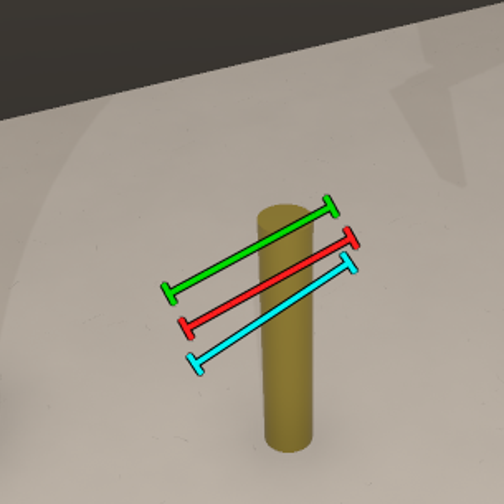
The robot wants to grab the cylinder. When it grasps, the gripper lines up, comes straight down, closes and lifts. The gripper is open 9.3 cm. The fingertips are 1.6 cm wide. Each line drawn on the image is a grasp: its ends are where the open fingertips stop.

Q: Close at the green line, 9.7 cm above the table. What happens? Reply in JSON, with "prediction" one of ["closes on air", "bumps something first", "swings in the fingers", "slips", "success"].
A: {"prediction": "slips"}
